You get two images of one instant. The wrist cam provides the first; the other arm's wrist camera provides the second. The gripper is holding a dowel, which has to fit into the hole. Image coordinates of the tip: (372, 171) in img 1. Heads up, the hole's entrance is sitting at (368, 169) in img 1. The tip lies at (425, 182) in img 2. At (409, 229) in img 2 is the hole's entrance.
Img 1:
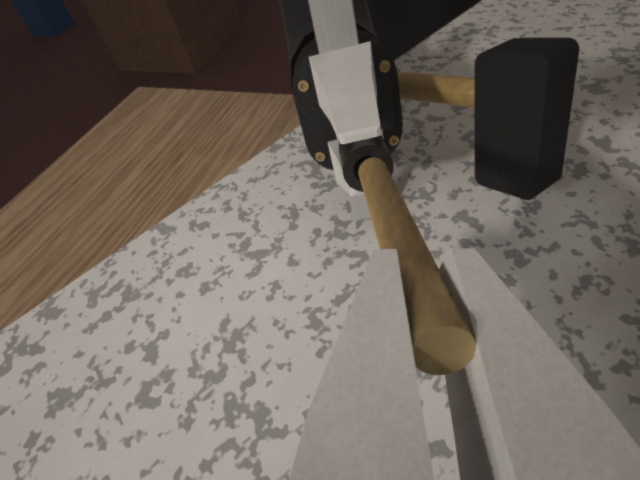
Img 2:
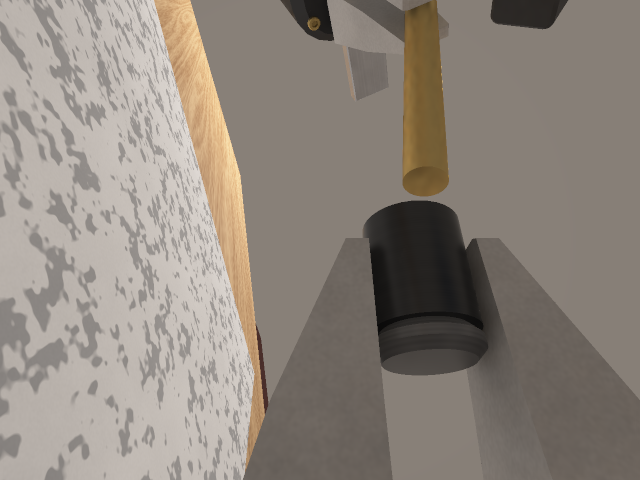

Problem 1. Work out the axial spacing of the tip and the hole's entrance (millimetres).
10.7 mm

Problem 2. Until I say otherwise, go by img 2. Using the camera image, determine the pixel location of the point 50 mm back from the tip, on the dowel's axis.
(421, 37)

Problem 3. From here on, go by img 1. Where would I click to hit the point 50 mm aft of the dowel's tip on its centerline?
(404, 252)

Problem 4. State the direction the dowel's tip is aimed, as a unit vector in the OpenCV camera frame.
[-0.01, -0.47, 0.88]

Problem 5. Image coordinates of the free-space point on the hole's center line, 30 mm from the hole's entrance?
(382, 216)

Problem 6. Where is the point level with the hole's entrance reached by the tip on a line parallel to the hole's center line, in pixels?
(368, 157)

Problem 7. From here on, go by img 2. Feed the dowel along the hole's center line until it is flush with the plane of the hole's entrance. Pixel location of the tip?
(433, 227)

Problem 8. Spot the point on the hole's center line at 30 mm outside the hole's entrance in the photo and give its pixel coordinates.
(393, 118)

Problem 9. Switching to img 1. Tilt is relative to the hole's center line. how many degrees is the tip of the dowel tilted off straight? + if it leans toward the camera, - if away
-6.9°

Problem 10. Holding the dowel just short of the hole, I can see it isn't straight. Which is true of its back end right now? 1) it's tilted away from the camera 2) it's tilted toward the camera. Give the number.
2

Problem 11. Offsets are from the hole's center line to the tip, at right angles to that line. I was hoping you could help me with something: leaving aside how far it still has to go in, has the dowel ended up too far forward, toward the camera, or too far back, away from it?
forward

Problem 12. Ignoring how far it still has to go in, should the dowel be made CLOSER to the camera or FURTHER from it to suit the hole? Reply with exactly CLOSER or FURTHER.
FURTHER
